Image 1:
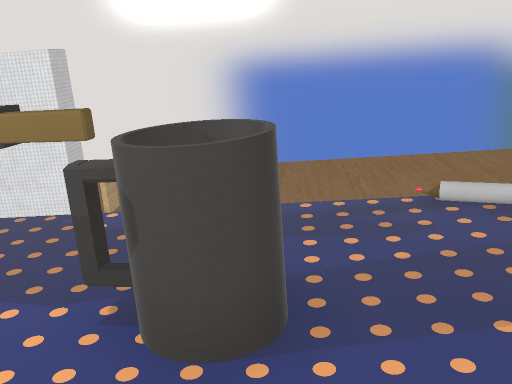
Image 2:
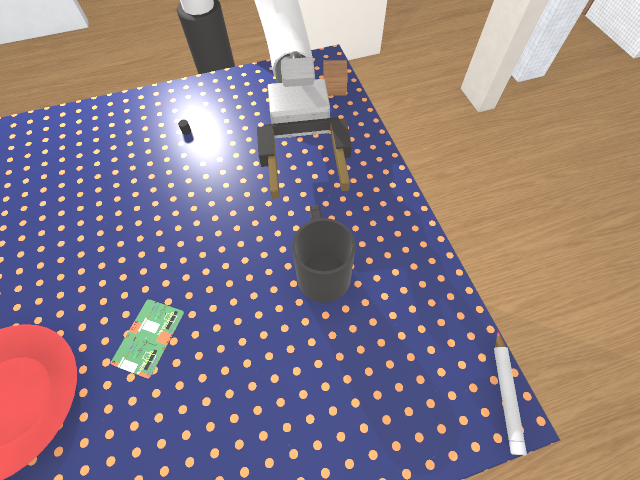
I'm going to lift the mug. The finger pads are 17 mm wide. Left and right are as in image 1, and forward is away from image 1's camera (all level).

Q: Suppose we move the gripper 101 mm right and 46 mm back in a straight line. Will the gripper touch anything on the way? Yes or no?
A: Yes
